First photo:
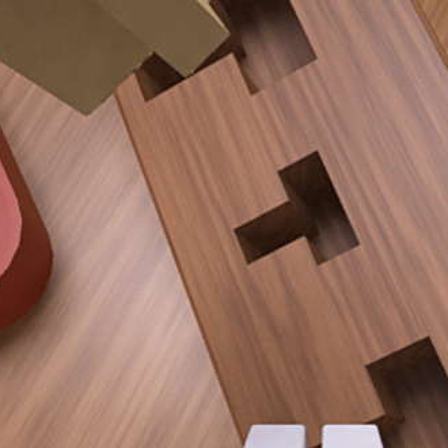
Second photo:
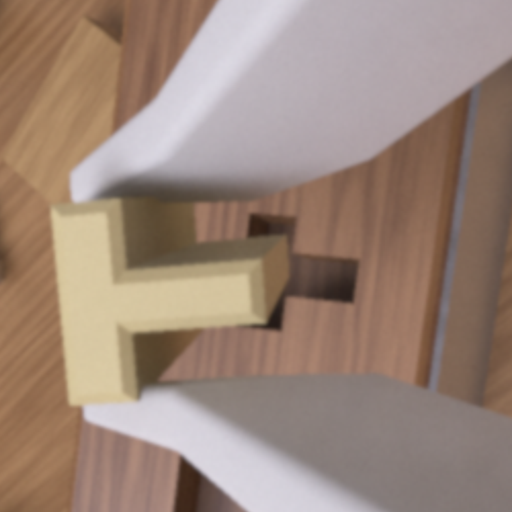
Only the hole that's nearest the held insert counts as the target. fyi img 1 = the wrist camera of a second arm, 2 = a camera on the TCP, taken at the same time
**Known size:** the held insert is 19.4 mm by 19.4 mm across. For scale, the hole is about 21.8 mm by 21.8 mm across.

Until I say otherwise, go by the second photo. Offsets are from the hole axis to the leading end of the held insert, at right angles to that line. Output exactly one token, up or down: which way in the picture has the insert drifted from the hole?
down

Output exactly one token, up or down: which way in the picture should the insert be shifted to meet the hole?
up

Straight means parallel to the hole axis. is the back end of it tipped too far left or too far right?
right

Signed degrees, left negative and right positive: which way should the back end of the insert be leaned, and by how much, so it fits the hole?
-8°

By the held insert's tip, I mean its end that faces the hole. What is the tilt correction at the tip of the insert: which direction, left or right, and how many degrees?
Right, 8°

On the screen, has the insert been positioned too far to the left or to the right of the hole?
It has been positioned too far to the left.

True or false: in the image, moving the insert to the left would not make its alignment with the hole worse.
False

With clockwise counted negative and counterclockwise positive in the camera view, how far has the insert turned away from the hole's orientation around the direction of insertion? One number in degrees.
+10°

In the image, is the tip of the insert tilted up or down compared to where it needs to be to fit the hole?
up

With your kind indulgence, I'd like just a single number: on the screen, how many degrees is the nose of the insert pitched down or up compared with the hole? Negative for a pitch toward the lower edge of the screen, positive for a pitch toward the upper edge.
+7°

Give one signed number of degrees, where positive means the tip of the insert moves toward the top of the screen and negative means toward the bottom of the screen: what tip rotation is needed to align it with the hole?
-7
